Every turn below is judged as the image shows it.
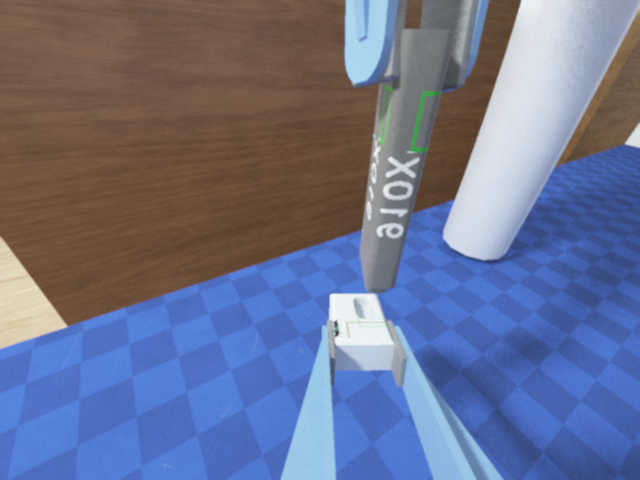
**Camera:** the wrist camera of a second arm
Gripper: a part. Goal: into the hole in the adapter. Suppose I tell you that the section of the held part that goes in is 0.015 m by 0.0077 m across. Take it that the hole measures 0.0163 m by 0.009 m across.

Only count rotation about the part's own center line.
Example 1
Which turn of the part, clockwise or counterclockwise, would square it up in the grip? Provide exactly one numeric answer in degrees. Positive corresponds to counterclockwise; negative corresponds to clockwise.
26
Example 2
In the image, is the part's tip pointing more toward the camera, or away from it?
Away
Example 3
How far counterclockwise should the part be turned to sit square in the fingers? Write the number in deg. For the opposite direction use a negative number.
26
